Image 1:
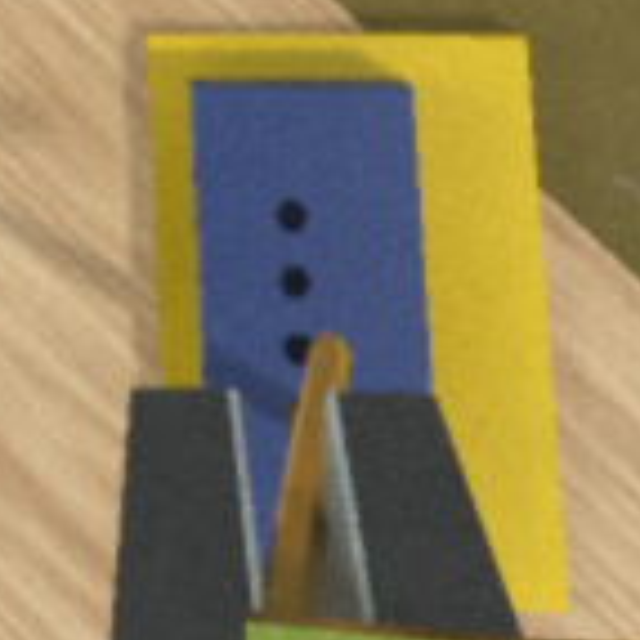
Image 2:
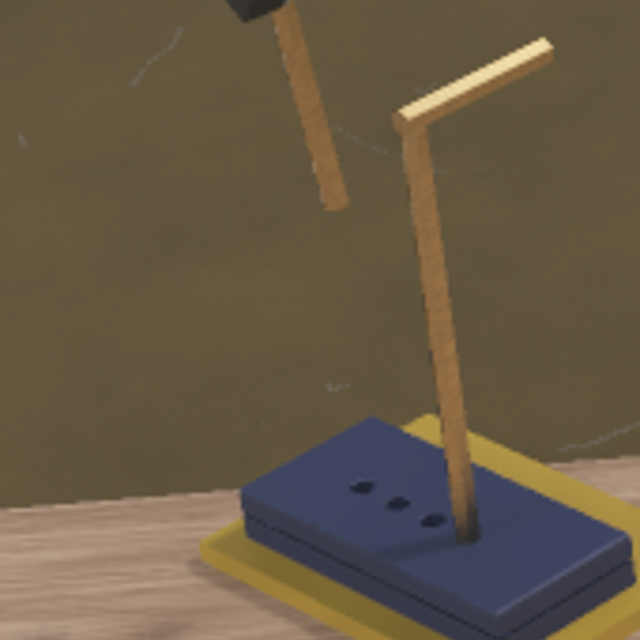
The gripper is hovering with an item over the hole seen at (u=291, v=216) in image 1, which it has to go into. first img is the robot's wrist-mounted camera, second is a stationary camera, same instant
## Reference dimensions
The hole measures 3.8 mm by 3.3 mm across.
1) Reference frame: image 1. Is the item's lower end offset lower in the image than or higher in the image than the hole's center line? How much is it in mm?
3.3 mm lower
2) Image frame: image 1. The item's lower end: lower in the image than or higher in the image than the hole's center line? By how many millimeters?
3.3 mm lower
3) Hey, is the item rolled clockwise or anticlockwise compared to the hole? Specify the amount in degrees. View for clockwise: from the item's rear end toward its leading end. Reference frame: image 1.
Unclear from this view: probably between 10 degrees clockwise and 22 degrees anticlockwise. I'd look again from closer, or from another side.
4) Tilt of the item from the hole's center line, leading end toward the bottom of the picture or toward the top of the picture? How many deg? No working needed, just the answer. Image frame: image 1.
0 degrees
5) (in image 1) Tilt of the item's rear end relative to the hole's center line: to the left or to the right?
left
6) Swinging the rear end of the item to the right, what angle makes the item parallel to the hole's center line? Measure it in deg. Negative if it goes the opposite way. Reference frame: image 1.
7
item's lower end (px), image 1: (330, 352)
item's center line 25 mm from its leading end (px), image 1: (316, 435)
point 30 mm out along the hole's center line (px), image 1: (314, 277)
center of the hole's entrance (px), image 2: (363, 487)
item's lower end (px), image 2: (337, 205)
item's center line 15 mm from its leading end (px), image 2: (309, 106)
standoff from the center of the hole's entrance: 43.5 mm
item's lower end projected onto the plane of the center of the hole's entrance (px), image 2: (380, 494)
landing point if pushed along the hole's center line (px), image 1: (294, 247)
